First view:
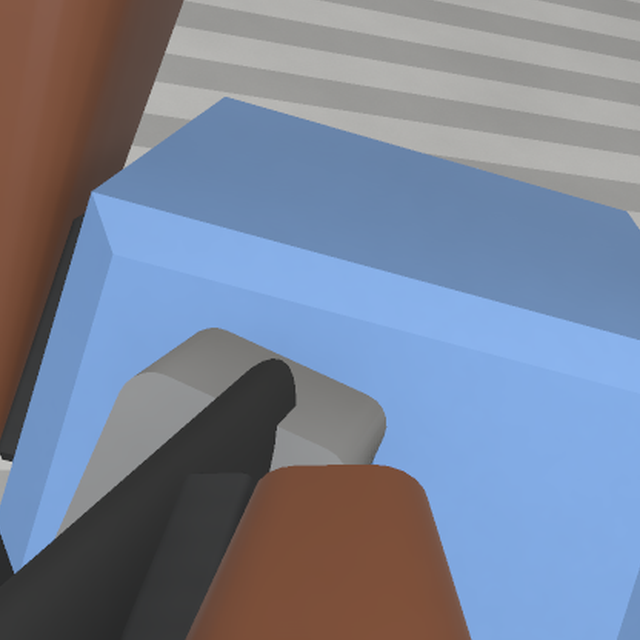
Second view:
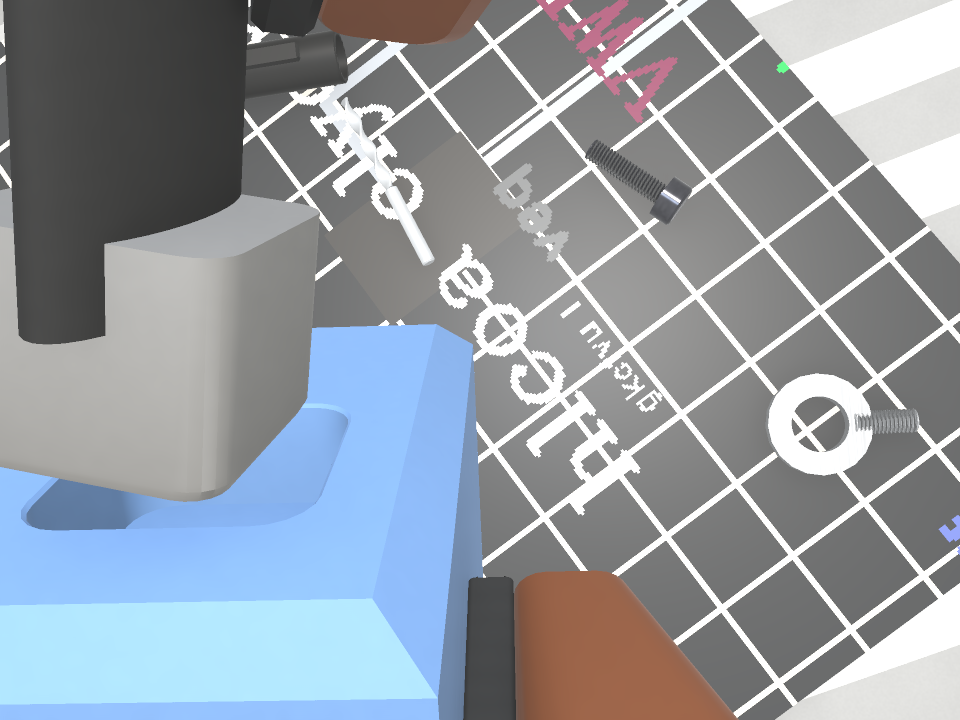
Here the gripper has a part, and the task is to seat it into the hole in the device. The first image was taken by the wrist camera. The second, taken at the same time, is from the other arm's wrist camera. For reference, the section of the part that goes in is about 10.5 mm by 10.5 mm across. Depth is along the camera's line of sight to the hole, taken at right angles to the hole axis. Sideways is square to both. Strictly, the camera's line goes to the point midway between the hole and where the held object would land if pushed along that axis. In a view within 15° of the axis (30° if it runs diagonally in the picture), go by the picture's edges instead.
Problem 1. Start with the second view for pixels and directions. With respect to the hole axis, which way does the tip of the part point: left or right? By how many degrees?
Left, 9°
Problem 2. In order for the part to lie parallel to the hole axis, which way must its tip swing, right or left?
Right
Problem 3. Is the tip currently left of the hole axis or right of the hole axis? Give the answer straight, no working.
Left
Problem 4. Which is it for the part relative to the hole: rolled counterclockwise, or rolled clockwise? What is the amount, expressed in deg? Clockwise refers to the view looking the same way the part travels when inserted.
Clockwise, 7°
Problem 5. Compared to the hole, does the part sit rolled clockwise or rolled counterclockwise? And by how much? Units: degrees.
Clockwise, 7°
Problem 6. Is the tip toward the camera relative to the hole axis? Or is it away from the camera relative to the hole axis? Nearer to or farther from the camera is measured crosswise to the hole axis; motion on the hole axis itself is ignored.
Toward
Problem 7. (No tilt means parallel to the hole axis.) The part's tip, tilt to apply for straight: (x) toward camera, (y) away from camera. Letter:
x
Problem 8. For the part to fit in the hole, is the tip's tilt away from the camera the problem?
Yes
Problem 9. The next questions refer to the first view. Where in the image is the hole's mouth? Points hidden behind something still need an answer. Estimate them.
(234, 506)
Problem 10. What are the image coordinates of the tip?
(256, 456)
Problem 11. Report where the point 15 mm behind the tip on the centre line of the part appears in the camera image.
(140, 585)
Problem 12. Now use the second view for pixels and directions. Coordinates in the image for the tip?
(145, 425)
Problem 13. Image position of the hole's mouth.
(202, 458)
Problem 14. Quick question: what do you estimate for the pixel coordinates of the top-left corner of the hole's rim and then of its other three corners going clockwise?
(3, 529), (124, 409), (354, 403), (306, 522)
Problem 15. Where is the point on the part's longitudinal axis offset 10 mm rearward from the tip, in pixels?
(146, 172)
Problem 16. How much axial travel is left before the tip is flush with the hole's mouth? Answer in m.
0.0035 m
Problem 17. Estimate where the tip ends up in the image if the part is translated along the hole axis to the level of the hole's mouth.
(159, 503)
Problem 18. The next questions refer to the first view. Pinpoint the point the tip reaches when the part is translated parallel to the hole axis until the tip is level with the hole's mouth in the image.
(266, 431)
